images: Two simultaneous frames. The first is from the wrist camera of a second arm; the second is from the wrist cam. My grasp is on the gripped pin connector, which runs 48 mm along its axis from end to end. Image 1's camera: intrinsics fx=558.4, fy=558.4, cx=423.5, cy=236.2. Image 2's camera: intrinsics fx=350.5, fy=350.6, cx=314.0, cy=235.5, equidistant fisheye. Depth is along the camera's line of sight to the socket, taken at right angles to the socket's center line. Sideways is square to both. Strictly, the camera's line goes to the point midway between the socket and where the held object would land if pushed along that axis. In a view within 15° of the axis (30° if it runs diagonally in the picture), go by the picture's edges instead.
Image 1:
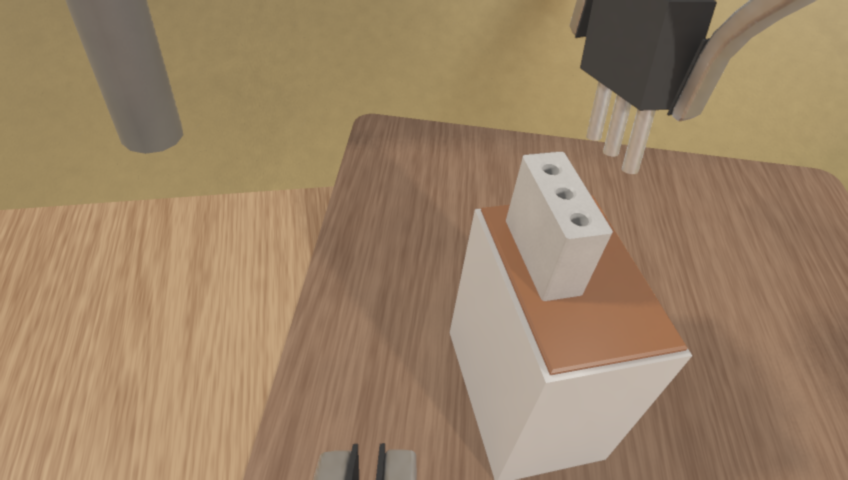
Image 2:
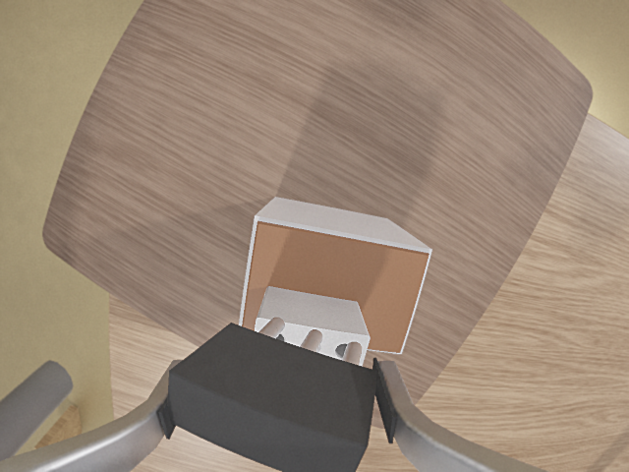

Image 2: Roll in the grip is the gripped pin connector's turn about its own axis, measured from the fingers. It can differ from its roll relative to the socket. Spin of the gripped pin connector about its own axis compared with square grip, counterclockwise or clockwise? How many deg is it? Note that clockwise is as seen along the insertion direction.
clockwise, 15°
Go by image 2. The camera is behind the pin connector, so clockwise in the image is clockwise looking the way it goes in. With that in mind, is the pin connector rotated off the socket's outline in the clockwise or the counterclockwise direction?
It's rotated off in the clockwise direction.
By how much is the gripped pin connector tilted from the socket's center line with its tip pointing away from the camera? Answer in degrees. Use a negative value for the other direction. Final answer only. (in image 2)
5
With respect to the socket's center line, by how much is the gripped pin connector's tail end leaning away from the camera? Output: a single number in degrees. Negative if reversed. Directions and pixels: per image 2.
-5
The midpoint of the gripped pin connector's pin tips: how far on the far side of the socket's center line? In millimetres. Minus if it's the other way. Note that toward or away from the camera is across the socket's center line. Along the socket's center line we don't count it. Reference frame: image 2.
-12
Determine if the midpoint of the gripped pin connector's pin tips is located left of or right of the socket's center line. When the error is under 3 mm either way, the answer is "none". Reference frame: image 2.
none
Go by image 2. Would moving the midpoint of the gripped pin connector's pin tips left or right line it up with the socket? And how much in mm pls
left, 2 mm
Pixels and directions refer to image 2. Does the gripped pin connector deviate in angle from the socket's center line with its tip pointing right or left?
right
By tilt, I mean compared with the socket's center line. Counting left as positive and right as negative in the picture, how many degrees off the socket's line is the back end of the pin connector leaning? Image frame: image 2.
14°
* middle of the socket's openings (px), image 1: x=565, y=191
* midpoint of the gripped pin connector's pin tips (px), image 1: x=610, y=153
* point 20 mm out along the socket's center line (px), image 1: x=582, y=143
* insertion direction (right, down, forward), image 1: [-0.08, 0.67, 0.74]
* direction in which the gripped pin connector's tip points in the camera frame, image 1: [-0.05, 0.83, 0.55]
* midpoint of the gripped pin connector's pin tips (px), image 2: x=315, y=336
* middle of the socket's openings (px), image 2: x=310, y=347
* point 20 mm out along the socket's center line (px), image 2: x=310, y=379
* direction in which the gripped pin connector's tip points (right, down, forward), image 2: [0.22, -0.12, 0.97]
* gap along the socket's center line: 14 mm
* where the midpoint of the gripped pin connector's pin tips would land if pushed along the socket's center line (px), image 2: x=314, y=316
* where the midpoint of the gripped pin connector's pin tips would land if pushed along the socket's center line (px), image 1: x=596, y=187
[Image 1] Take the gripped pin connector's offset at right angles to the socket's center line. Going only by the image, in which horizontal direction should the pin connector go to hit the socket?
Leftward
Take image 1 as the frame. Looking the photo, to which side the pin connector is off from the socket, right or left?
Right
